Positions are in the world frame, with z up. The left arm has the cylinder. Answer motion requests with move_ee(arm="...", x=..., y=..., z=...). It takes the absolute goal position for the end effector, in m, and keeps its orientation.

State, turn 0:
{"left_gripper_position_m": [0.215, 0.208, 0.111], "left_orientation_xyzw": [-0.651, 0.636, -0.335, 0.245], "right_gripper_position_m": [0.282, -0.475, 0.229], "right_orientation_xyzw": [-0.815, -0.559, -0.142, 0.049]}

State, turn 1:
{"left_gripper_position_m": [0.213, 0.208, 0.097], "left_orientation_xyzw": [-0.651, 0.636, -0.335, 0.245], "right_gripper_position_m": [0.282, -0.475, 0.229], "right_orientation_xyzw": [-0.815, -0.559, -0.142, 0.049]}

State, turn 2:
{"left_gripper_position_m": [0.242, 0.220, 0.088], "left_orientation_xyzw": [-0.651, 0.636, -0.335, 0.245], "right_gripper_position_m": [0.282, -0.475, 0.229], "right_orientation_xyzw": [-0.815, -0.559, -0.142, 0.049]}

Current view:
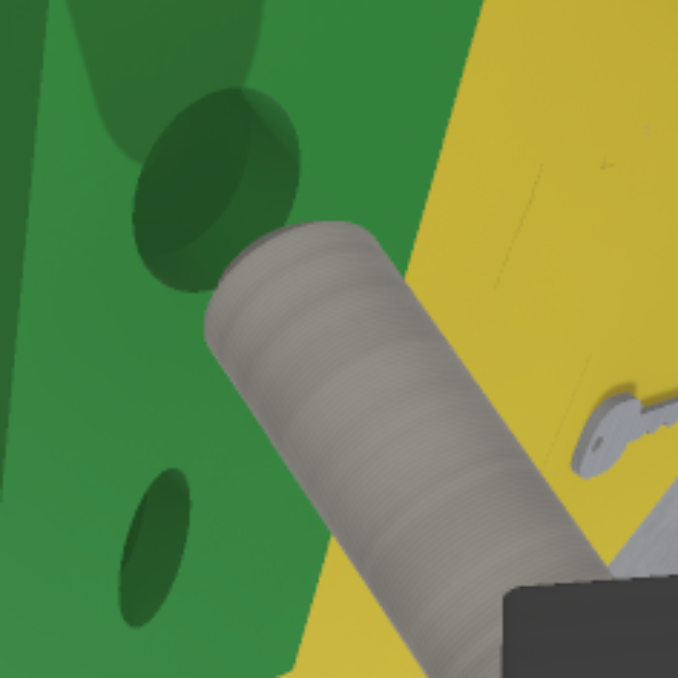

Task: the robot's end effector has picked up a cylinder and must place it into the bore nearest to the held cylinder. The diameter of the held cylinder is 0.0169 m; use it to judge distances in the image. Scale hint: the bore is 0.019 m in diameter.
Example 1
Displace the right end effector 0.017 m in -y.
move_ee(arm="right", x=0.282, y=-0.492, z=0.229)
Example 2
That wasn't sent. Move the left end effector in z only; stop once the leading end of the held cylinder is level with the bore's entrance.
move_ee(arm="left", x=0.242, y=0.220, z=0.076)
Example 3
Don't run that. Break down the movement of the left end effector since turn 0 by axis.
[0.027, 0.012, -0.023]
